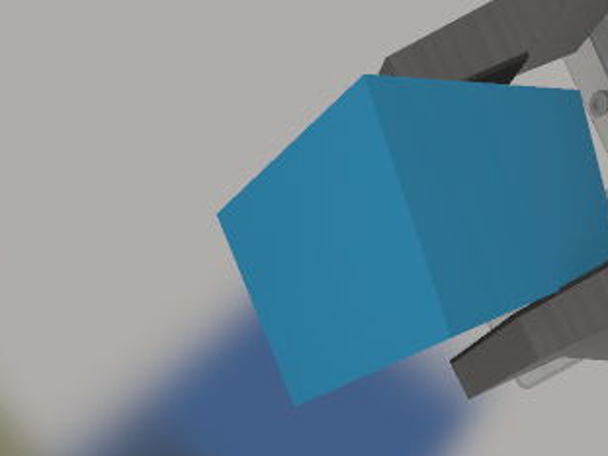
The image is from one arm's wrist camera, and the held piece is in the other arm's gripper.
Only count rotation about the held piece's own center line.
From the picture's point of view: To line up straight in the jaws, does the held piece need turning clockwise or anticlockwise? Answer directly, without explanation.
Anticlockwise
